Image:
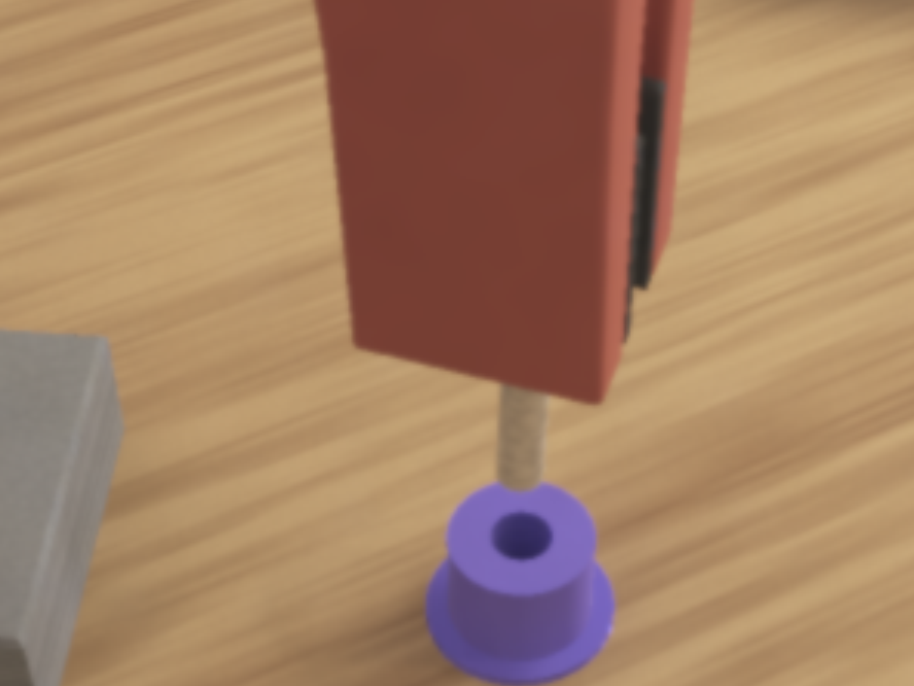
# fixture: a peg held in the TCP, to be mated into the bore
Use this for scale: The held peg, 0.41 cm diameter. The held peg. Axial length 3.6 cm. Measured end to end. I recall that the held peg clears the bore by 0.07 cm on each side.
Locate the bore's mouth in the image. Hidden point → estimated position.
(521, 535)

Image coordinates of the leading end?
(519, 474)

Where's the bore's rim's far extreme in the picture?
(521, 512)

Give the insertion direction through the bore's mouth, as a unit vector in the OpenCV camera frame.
[-0.06, 0.64, 0.77]

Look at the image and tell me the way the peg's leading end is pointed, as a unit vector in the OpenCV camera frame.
[-0.09, 0.67, 0.74]

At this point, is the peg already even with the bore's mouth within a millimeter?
no

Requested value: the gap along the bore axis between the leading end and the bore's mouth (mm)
8.9

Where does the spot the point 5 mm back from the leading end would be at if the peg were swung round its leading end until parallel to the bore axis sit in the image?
(520, 434)

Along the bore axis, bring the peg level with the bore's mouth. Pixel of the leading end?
(518, 541)

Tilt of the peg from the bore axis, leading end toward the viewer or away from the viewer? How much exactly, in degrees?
3 deg toward

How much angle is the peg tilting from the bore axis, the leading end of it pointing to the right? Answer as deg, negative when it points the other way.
-2

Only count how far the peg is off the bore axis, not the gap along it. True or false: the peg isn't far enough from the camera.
True

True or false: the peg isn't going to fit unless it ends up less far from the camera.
False
